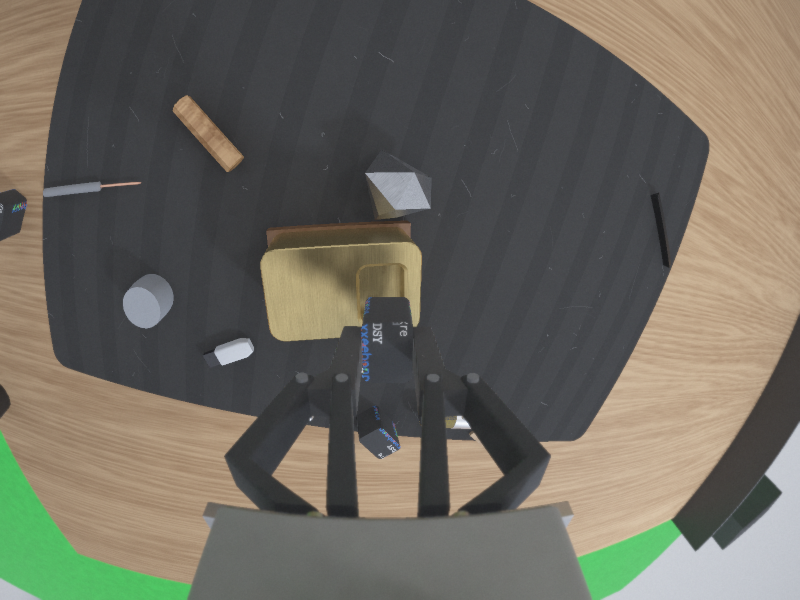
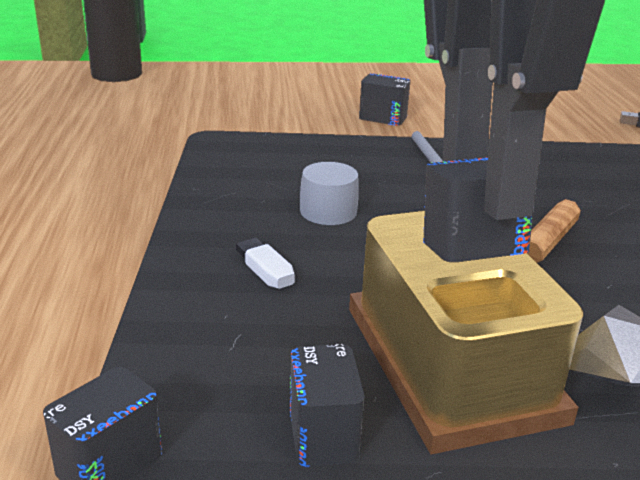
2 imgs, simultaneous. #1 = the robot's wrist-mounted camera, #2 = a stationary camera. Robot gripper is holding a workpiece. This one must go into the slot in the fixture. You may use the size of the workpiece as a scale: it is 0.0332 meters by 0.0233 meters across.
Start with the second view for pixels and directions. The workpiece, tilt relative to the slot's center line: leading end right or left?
Right
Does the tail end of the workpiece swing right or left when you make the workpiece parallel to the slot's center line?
Right
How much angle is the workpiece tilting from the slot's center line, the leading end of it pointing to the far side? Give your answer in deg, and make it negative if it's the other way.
-8
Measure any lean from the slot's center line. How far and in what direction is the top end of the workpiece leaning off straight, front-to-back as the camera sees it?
8° away from the camera
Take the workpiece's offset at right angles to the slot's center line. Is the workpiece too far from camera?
No
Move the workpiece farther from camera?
Yes
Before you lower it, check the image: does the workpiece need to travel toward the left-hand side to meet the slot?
No
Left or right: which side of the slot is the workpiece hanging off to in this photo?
left
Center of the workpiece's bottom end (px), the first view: x=387, y=325
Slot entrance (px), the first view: x=382, y=296
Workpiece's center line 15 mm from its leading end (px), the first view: x=387, y=339
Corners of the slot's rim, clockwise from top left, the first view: x=359, y=268, x=405, y=265, x=404, y=322, x=361, y=325
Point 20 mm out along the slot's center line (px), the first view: x=388, y=311
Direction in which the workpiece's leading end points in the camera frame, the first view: [-0.03, -0.40, 0.92]
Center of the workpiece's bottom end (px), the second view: x=475, y=245
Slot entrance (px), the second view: x=485, y=295
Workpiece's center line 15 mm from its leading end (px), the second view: x=478, y=206
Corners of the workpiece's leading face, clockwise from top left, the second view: x=419, y=239, x=500, y=229, x=533, y=252, x=446, y=263
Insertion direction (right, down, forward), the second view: [-0.04, 0.86, 0.50]
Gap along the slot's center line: 22.2 mm
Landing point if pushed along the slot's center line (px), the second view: x=467, y=297
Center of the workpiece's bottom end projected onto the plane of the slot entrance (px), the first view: x=381, y=308
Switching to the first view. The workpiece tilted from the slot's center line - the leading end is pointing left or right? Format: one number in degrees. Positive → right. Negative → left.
8
